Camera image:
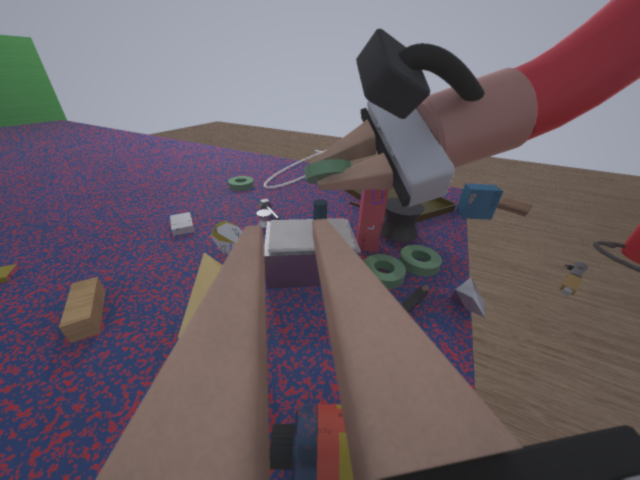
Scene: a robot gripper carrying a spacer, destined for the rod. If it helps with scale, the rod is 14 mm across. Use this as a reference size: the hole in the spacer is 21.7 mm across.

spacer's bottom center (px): [329, 178]
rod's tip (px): [320, 202]
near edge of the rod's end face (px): [320, 205]
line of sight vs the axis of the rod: 65 deg
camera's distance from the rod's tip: 25.8 cm
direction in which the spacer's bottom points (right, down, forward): [0.09, 0.99, -0.04]
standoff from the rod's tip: 23 mm
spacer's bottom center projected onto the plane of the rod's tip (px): [328, 201]
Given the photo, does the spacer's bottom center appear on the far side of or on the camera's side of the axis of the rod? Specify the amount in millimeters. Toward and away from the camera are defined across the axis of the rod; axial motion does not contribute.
Hard to tell from this view: somewhere between 1 mm to the camera's side and 9 mm to the far side. A closer look or another angle would help.
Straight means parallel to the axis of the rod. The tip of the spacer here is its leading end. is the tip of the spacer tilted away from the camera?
no
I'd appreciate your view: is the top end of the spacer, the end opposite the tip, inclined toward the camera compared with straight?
No
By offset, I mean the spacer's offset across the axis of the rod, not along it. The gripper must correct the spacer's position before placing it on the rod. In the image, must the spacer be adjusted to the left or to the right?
To the left
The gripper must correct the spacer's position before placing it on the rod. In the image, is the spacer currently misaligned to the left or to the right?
To the right
